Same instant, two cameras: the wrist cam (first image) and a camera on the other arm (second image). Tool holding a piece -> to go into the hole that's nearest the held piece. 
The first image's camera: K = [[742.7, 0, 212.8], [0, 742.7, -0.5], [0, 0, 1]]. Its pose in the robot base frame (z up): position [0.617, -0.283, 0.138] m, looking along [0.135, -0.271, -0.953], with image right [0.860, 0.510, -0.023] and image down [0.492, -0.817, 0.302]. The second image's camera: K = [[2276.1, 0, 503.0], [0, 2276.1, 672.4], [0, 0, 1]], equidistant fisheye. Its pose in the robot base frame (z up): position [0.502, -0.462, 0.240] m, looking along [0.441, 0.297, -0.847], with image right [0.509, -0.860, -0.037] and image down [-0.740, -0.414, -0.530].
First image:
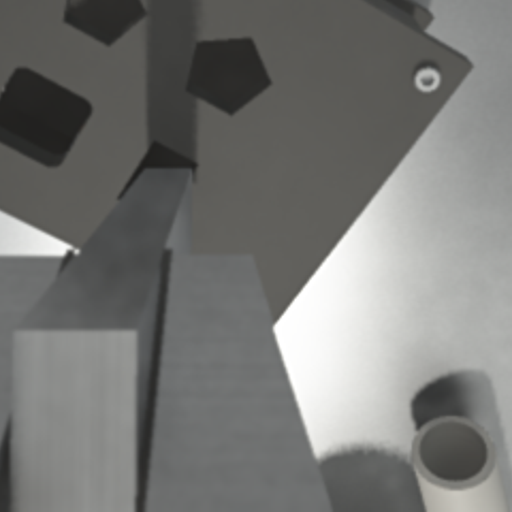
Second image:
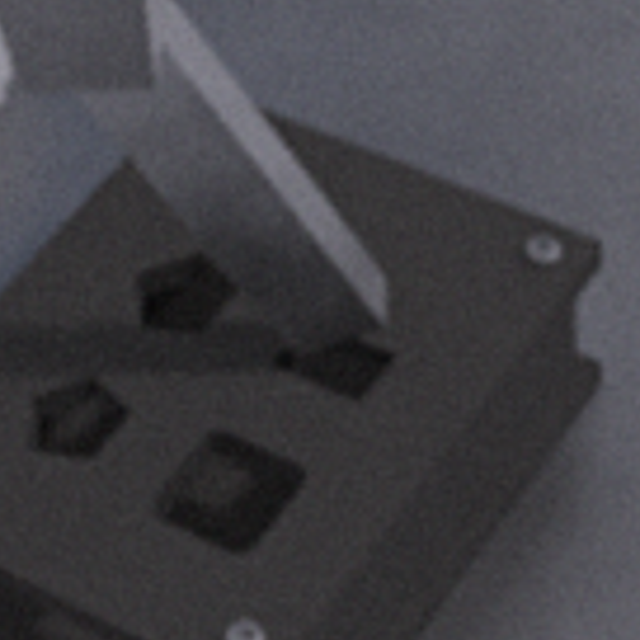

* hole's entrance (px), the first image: [157, 181]
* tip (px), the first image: [168, 205]
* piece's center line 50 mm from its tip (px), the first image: [128, 301]
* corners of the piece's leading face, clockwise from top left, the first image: [145, 168], [192, 168], [192, 243], [145, 243]
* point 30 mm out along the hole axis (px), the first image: [135, 305]
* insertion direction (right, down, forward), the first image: [0.02, -0.30, 0.95]
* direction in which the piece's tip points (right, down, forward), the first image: [0.02, 0.09, 1.00]
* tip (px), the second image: [341, 318]
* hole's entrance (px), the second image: [333, 359]
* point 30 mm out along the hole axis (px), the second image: [308, 188]
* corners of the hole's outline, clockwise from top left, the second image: [308, 317], [398, 355], [359, 404], [269, 364]
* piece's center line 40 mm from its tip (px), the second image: [169, 102]
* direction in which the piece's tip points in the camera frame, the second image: [0.42, 0.48, 0.77]
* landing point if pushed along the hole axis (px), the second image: [345, 345]
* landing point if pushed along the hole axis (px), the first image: [171, 188]
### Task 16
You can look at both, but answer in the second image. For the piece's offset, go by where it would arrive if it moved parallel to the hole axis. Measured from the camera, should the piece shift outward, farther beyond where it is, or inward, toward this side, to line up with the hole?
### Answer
Inward
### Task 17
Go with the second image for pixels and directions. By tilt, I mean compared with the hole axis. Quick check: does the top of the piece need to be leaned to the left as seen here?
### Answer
No.
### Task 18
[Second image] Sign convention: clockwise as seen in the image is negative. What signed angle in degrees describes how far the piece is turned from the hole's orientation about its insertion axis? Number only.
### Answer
31
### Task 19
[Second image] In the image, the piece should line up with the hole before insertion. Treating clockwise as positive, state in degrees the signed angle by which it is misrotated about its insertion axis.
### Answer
-31°
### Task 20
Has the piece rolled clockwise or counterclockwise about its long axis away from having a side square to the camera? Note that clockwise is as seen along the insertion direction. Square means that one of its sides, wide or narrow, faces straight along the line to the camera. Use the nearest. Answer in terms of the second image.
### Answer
clockwise
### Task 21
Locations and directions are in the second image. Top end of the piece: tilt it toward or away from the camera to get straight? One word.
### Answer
toward
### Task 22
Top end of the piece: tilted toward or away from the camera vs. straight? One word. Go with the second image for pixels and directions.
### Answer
away
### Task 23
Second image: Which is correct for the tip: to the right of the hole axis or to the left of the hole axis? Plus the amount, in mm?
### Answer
right, 1.7 mm
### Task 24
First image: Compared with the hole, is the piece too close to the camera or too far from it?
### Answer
Too far
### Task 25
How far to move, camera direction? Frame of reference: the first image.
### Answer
1.0 mm toward the camera.
